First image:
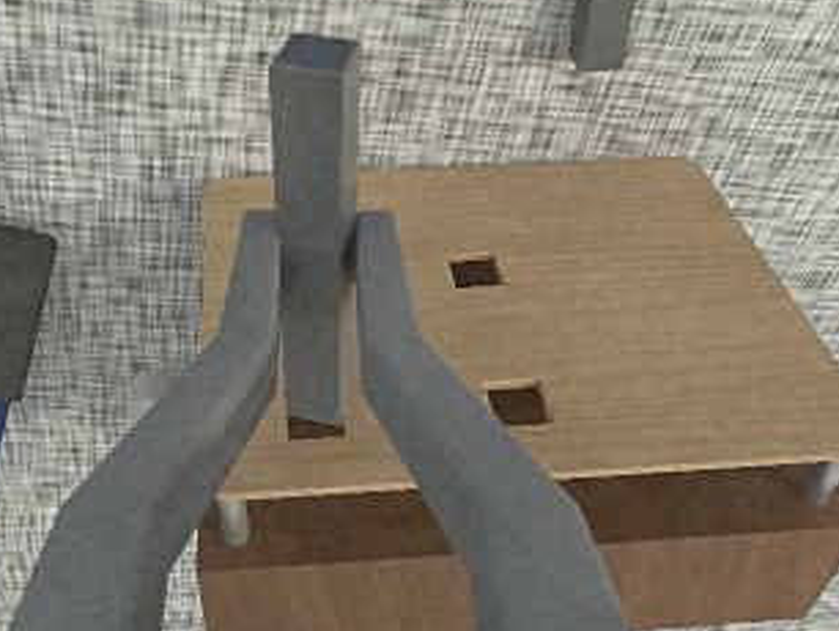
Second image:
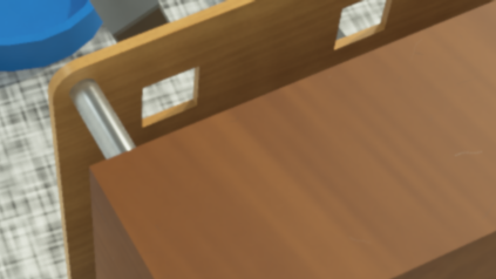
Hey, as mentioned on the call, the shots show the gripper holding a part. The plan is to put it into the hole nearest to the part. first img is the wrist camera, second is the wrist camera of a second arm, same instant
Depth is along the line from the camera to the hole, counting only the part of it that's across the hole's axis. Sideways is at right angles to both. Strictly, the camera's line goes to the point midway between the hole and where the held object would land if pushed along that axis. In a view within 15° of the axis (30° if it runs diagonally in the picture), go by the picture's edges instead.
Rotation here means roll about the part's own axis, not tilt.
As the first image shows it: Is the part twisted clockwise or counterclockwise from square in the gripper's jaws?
Clockwise
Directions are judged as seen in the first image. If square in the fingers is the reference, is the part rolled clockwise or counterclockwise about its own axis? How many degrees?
16° clockwise
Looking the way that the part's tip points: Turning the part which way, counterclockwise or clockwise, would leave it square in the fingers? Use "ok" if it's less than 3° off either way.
Counterclockwise
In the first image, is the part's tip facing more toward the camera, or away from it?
Away
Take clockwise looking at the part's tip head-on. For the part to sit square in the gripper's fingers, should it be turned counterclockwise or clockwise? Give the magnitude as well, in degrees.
16° clockwise
